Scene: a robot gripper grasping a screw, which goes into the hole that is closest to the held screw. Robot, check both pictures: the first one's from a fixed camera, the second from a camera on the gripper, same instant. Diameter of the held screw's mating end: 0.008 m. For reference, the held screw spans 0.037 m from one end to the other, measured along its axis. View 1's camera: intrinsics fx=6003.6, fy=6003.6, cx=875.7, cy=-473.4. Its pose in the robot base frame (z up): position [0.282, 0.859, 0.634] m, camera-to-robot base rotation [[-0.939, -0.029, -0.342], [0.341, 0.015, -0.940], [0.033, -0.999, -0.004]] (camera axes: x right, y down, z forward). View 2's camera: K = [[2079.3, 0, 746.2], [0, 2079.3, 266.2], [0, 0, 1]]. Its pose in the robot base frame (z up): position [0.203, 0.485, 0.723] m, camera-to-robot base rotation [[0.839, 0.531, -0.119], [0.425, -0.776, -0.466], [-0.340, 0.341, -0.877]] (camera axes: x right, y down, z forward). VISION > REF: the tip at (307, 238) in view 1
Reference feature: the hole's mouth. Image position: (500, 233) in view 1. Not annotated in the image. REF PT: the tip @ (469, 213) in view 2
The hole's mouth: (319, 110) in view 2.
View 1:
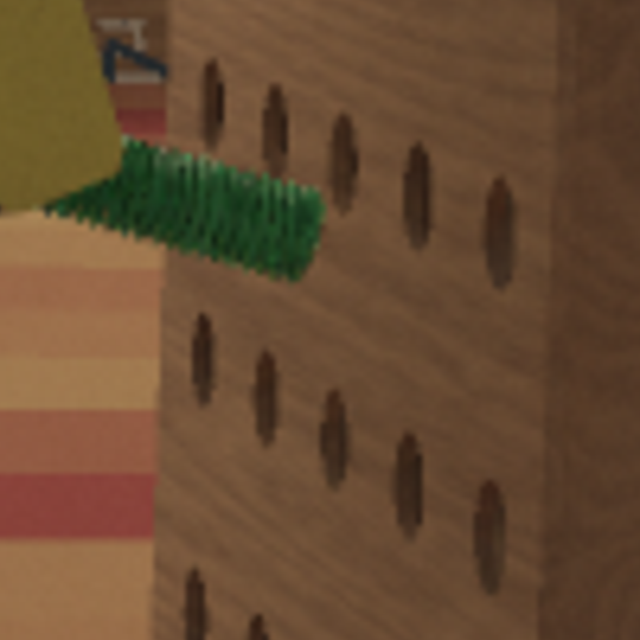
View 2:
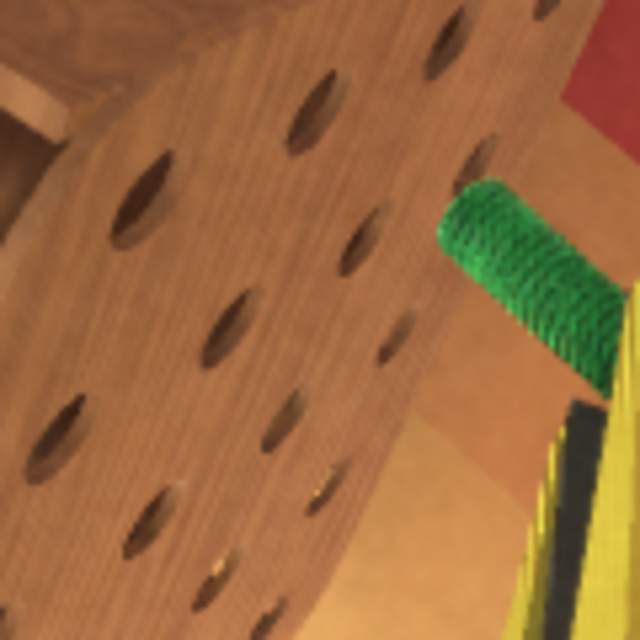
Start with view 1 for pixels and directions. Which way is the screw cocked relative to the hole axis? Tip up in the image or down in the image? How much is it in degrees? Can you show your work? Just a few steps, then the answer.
Tip at (307, 238)
10 mm back along its center line: (189, 204)
If it were straight, that would be at (184, 239)
The difference has a component of 35.1 px up in the image
At about 12.75 px/mm, that's 35.1 / 12.75 = 2.8 mm
Its back end leans asin(2.8 / 10) = 16° that way, so its tip points down in the image
So: 16 deg down
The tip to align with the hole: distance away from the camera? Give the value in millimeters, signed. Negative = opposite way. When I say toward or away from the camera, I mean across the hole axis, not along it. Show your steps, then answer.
View 1: tip at (307, 238), hole at (500, 233)
View 2: tip at (469, 213), hole at (319, 110)
Let g be the gap along the axis, d the offset away from view 1's camera, and s the offset downward in view 1
s ≈ 0.2 mm
In view 1 it looks 15.3 mm out along the axis: 0.96 g + 0.28 d = 15.3
In view 2 it looks 0.5 mm across the axis (down is positive): 0.79 d - 0.62 s = 0.5
Solving: g = 15.7 mm, d = 0.8 mm
So: -0.8
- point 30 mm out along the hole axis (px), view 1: (133, 237)
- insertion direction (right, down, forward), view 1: [0.94, 0.03, 0.34]
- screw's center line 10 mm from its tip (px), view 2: (548, 284)
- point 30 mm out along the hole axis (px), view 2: (610, 297)
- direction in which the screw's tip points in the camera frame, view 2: [-0.71, -0.61, 0.36]
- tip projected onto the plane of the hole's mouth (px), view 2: (318, 116)
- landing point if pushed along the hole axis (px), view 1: (497, 236)
